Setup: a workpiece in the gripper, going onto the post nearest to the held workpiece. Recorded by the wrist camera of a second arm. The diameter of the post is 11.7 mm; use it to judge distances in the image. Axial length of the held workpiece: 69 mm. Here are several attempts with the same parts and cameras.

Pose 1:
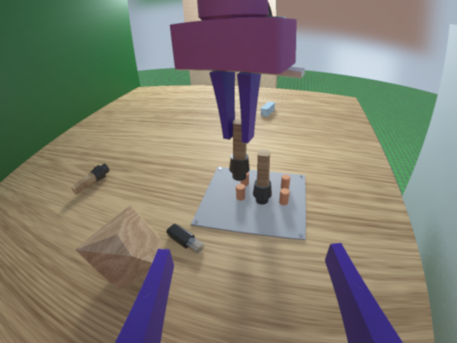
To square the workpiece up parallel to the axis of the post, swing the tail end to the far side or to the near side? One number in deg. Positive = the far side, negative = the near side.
-1

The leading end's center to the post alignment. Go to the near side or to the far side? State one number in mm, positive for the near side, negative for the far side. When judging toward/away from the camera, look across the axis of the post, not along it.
-3

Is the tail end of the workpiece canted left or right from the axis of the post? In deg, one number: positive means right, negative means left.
2

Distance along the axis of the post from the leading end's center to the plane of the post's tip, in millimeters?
16 mm

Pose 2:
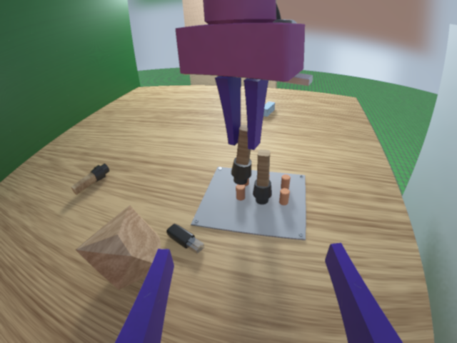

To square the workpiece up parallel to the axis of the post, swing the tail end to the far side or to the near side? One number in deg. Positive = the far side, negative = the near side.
3

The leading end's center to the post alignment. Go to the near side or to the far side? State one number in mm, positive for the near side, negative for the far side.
-5

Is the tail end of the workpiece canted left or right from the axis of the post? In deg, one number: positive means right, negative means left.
7

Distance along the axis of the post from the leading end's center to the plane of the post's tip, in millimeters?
13 mm

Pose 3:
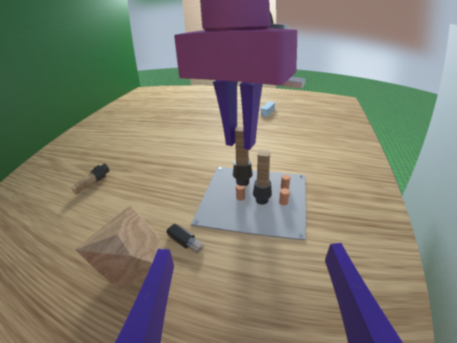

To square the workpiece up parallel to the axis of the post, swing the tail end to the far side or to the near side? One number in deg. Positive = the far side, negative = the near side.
-2

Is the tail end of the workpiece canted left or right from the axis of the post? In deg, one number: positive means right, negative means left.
0

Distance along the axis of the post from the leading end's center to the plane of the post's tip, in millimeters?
6 mm

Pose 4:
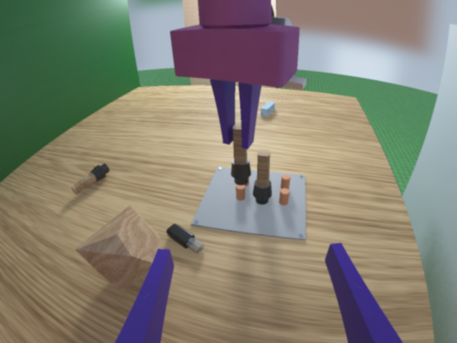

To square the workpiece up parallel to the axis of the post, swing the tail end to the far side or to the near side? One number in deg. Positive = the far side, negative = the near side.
-2

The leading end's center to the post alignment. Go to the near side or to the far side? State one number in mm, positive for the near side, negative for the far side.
-3

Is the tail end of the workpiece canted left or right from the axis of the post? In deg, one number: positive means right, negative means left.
0

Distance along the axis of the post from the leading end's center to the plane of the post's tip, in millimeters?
10 mm

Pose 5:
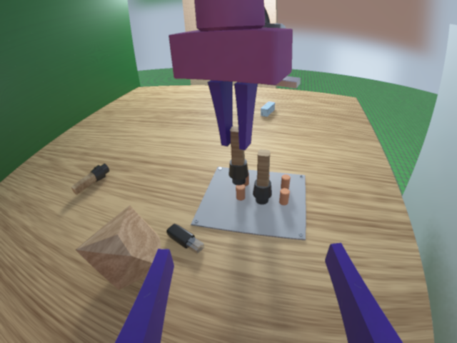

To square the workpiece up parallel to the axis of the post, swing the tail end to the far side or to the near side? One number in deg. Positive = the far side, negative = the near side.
0

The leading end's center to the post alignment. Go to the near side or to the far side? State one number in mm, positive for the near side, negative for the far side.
1

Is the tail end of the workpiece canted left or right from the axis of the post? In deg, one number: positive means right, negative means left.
0

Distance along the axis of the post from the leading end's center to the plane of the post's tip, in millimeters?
7 mm

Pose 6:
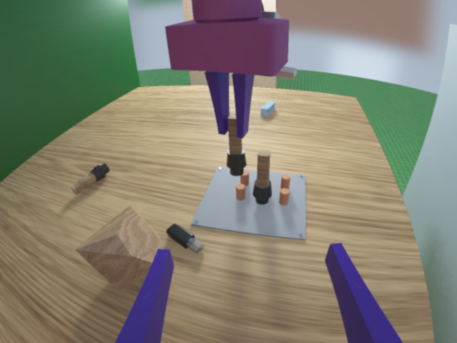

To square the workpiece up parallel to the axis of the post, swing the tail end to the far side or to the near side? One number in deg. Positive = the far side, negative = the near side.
-6

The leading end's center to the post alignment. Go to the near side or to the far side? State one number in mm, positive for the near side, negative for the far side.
6

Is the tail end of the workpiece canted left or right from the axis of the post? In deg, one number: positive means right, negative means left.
0

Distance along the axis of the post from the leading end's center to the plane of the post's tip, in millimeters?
16 mm

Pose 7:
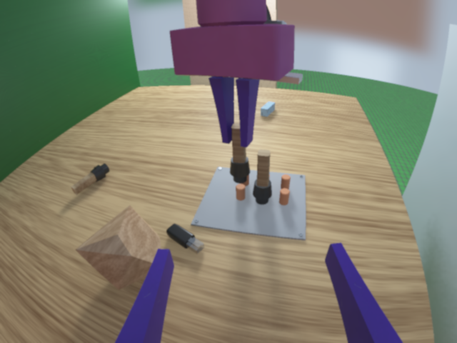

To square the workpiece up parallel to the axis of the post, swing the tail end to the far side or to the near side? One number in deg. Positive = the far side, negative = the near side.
0

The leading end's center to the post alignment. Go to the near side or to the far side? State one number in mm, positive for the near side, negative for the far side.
0

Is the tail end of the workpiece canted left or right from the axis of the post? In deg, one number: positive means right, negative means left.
0

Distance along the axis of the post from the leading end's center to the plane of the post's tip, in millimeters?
11 mm
